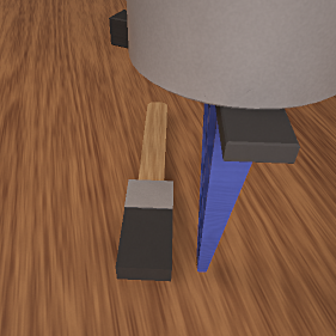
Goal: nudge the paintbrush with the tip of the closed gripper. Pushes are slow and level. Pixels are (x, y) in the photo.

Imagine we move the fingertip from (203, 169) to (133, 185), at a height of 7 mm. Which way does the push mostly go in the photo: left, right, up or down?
left

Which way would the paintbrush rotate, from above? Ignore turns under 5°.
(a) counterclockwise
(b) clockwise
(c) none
c
